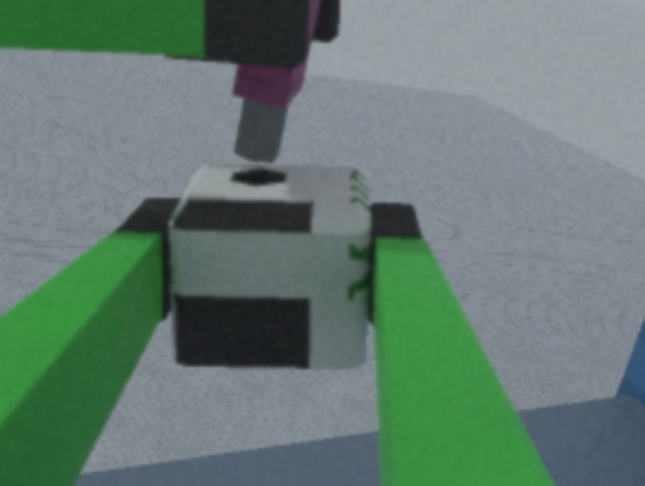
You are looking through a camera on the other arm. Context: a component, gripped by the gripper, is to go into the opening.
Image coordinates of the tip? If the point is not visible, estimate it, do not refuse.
(256, 155)

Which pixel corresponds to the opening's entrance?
(258, 177)

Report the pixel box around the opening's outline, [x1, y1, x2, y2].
[232, 169, 284, 185]

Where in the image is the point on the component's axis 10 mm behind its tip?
(266, 104)

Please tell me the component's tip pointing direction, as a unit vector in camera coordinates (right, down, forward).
[-0.21, 0.94, 0.26]

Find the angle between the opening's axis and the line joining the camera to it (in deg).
73

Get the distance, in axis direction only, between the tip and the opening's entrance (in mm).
2.8

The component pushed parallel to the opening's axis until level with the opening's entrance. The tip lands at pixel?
(256, 170)

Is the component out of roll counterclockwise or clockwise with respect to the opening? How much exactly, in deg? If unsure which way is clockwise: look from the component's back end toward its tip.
6 degrees clockwise

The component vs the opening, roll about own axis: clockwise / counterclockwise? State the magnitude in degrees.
6 degrees clockwise

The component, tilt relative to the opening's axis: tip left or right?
left

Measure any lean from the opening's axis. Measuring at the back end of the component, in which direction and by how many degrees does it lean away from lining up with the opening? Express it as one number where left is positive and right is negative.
-11°

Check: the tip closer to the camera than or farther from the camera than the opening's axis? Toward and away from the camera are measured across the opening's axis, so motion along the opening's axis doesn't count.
farther

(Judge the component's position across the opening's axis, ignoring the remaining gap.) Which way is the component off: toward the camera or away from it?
Away from the camera, 4.5 mm.
